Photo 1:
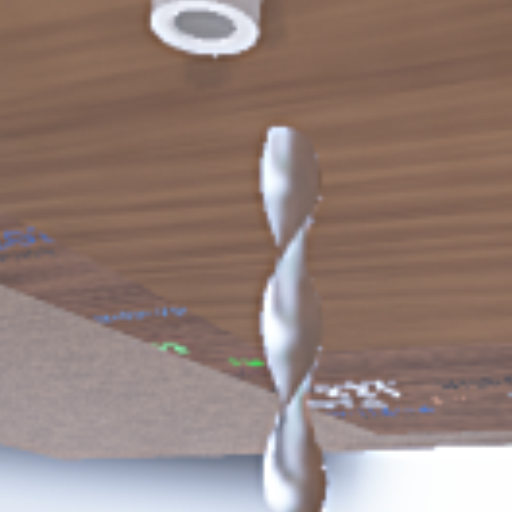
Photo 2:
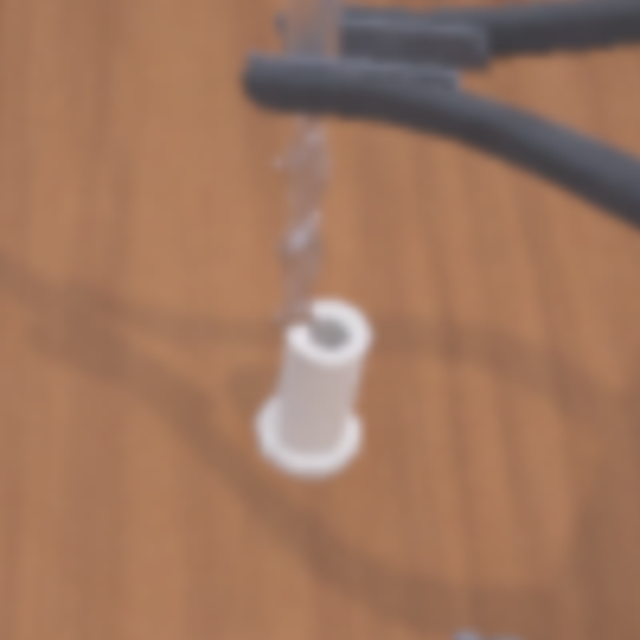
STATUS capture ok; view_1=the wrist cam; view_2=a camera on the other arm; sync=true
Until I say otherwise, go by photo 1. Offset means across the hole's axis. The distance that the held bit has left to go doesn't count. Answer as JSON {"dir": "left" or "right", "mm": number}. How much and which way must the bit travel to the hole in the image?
{"dir": "left", "mm": 11}
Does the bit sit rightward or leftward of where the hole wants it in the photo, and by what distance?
Rightward, 11 mm
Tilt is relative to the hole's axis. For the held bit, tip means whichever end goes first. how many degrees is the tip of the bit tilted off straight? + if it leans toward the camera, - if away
+1.9°
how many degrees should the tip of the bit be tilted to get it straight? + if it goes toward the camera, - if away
-1.9°
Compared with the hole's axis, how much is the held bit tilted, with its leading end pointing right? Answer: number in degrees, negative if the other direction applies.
-5.5
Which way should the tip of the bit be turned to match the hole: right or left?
Right
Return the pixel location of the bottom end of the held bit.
[291, 136]
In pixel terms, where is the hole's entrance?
[204, 28]
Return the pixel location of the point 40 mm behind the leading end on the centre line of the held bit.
[295, 497]
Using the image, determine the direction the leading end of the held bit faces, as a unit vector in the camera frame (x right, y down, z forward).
[-0.01, -0.98, 0.20]
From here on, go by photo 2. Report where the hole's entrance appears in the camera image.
[328, 331]
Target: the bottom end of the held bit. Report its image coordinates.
[293, 321]
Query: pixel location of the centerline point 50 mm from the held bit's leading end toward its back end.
[310, 67]
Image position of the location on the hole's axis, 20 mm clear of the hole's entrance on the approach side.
[347, 238]
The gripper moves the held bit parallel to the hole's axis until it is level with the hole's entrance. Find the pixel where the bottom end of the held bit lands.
[284, 371]
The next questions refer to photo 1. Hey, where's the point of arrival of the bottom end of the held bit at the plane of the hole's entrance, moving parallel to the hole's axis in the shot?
[299, 47]
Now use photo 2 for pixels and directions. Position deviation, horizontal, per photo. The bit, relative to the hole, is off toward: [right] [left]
Left
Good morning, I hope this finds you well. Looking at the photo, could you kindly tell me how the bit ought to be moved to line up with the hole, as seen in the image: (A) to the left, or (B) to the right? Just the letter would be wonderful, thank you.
B
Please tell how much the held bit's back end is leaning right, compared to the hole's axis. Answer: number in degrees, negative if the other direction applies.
-3.7
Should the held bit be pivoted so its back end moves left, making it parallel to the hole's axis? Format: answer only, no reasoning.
No
